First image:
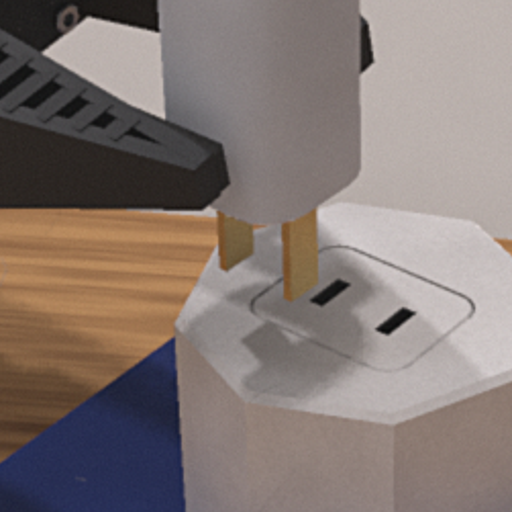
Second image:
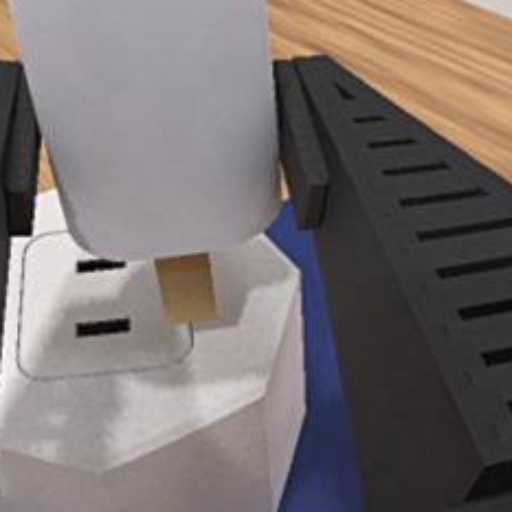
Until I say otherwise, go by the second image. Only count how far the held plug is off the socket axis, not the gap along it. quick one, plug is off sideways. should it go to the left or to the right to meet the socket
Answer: to the left

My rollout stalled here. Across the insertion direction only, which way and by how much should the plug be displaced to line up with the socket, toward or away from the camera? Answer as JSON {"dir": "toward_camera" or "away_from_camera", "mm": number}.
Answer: {"dir": "away_from_camera", "mm": 9}

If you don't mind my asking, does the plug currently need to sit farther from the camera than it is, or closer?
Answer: farther

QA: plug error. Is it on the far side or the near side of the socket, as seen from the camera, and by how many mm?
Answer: Near side, 9 mm
